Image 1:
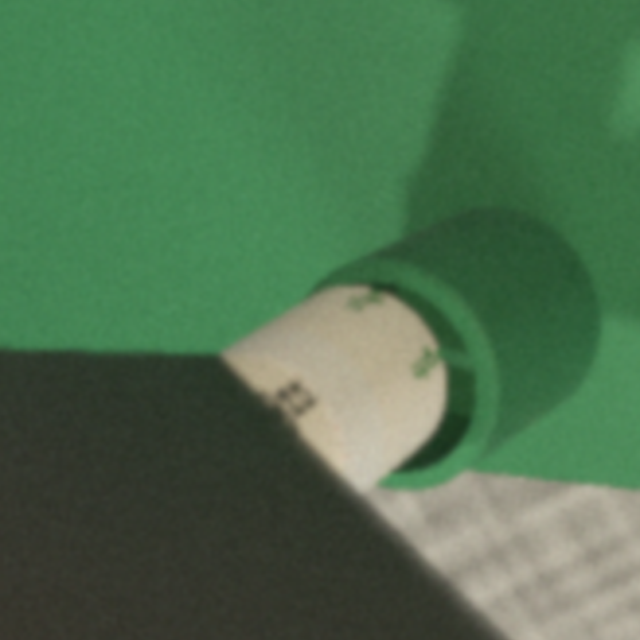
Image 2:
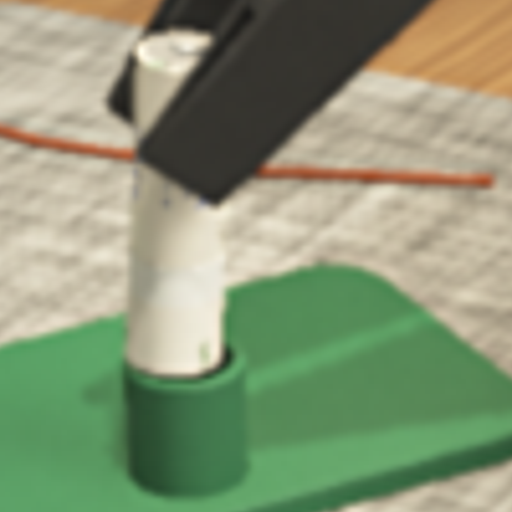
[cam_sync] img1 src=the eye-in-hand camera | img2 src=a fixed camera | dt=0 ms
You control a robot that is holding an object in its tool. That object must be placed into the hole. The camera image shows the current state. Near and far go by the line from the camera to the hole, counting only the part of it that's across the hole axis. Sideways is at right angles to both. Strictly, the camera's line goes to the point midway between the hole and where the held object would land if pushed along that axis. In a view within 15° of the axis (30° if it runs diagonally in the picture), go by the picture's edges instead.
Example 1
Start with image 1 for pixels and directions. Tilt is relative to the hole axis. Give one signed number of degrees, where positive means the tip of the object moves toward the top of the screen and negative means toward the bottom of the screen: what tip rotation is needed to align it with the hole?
-3
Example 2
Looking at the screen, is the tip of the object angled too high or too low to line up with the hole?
Too high
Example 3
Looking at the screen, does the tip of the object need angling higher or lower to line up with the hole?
Lower
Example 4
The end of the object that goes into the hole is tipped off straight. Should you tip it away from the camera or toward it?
toward
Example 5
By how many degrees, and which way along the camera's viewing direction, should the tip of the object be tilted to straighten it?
4° toward the camera
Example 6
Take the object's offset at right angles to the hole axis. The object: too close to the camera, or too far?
Too far
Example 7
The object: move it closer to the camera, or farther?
Closer
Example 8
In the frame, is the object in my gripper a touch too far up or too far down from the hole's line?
up
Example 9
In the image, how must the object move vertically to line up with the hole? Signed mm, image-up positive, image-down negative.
-1 mm
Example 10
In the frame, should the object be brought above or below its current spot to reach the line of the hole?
Below
